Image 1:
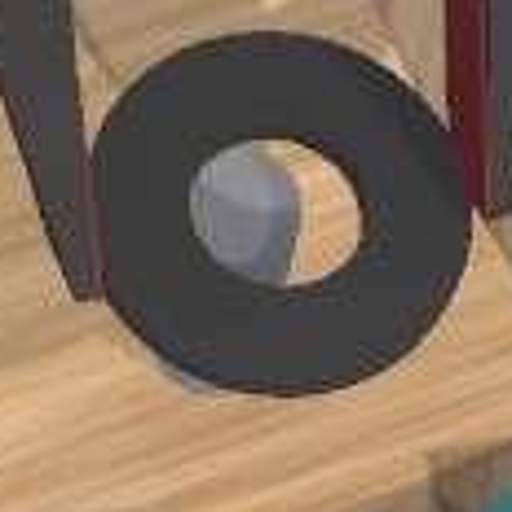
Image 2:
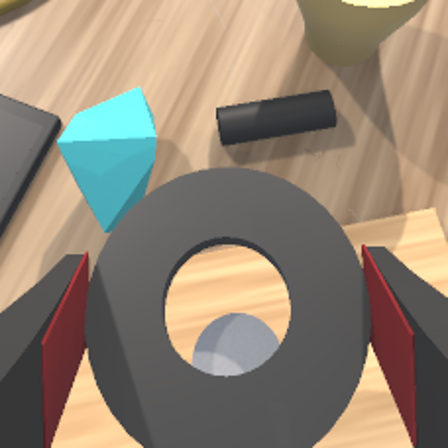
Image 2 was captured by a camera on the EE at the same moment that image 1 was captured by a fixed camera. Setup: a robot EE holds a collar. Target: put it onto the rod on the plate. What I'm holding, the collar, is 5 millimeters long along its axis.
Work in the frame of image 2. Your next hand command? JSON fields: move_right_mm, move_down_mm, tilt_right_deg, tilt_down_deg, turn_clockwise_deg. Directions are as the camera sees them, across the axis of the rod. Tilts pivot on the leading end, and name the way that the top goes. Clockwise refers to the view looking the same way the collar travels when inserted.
{"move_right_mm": 2.1, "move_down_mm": 8.4, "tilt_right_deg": 3, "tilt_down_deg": 4, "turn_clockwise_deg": 0}
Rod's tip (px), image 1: (237, 205)
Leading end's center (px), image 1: (272, 219)
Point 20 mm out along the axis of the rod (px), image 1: (249, 139)
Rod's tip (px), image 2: (238, 363)
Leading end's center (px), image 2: (227, 308)
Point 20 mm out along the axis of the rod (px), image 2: (239, 352)
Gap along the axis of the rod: 11.1 mm
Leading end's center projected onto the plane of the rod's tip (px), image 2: (227, 317)
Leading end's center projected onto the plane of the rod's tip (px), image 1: (265, 254)
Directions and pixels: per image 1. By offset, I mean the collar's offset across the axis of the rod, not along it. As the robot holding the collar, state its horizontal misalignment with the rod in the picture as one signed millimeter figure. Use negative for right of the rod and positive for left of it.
-5.2 mm
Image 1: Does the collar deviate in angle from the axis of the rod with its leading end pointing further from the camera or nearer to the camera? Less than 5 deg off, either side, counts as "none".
none
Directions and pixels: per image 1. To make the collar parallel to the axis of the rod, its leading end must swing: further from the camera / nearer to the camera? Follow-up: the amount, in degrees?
Nearer, 2 deg
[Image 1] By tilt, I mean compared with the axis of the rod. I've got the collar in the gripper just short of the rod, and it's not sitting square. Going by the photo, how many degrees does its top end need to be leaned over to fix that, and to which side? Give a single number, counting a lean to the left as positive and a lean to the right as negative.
4°
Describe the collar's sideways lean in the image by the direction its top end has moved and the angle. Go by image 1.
Right, 4°
